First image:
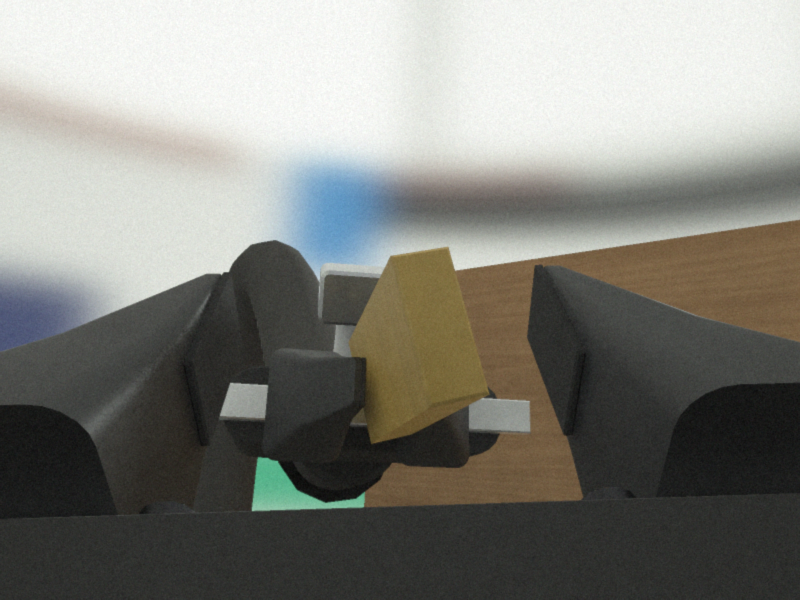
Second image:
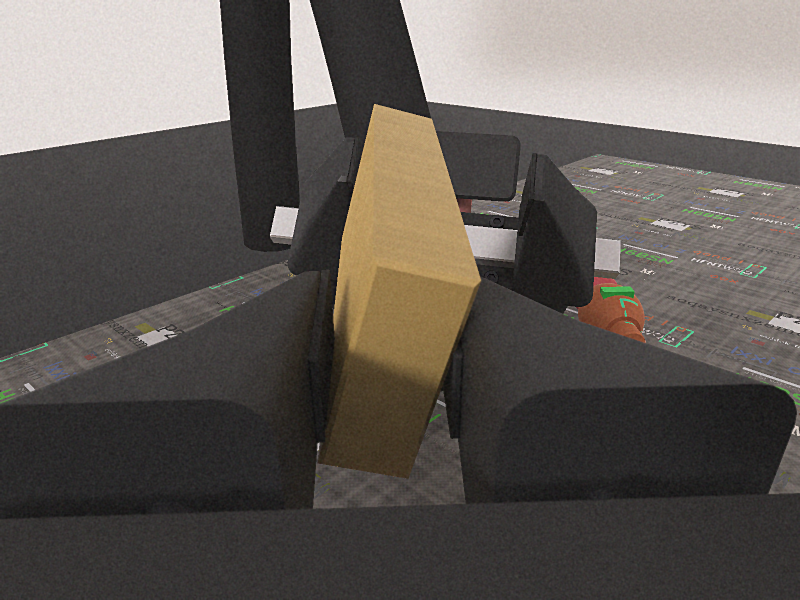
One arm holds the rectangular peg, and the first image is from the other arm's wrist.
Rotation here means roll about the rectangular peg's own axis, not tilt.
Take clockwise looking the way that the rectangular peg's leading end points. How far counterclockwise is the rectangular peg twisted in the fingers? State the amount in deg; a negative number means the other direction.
-15
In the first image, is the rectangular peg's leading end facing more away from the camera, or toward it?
Toward
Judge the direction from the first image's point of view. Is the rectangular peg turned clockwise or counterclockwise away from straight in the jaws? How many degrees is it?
Counterclockwise, 15°
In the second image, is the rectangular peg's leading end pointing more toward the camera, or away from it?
Away
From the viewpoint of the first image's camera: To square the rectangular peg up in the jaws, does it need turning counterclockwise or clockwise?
Clockwise
